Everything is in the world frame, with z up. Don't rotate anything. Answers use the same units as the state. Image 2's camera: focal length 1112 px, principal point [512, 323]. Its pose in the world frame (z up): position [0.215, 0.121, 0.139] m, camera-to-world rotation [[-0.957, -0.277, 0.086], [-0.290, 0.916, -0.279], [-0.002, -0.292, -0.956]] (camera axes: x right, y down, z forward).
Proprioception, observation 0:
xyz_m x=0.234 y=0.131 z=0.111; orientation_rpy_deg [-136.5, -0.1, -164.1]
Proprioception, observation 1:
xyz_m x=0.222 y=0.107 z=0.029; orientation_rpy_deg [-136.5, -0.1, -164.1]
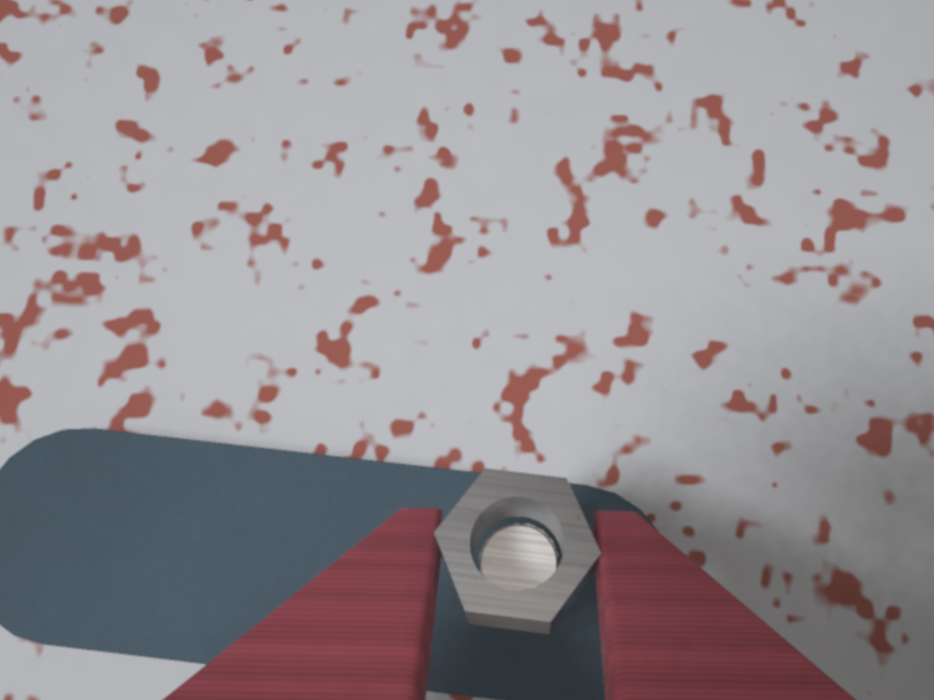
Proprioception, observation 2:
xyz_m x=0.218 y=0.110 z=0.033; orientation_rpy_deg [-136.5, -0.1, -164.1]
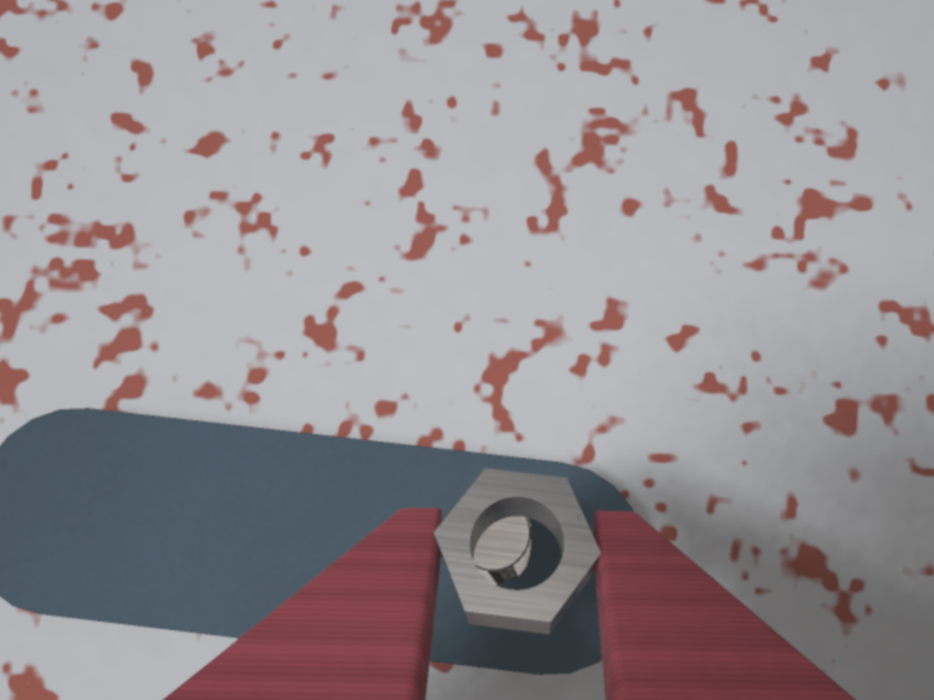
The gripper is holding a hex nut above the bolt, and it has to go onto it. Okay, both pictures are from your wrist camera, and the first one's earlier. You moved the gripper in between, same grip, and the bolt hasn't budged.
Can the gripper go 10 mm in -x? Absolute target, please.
x=0.208 y=0.110 z=0.033
